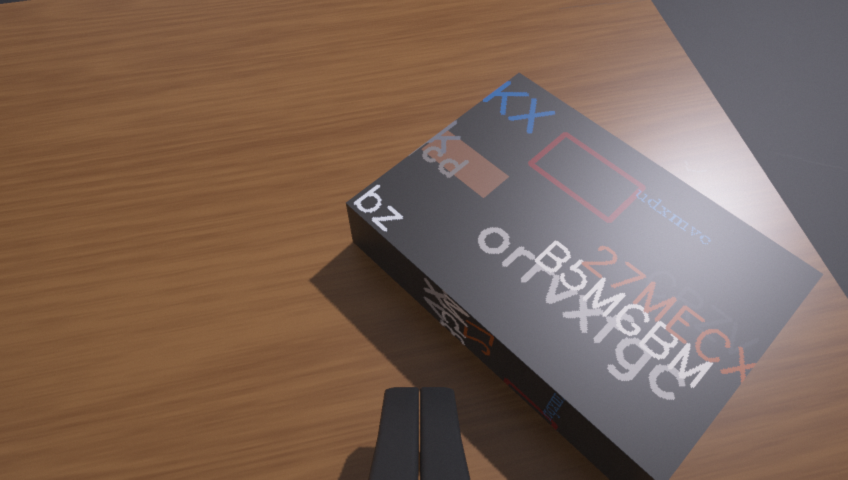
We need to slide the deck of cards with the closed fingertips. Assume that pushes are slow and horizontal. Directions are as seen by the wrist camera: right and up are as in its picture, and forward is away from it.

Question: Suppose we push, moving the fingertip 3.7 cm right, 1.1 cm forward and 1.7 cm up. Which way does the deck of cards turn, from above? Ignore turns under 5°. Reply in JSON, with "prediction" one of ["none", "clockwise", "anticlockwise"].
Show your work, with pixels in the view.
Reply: The push goes from (419, 397) to (588, 305).
In the view, it goes mostly right.
The center of mass is at (568, 256). Projected to the push's height, it's at (570, 251).
The push's line passes below the center of mass.
Pushing right, below the center of mass, turns it counterclockwise.
Answer: {"prediction": "anticlockwise"}

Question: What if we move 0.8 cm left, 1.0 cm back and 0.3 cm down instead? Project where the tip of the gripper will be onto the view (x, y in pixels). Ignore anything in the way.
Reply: (375, 429)

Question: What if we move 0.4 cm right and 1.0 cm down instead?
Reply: (437, 447)

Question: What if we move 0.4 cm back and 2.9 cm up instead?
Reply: (419, 255)
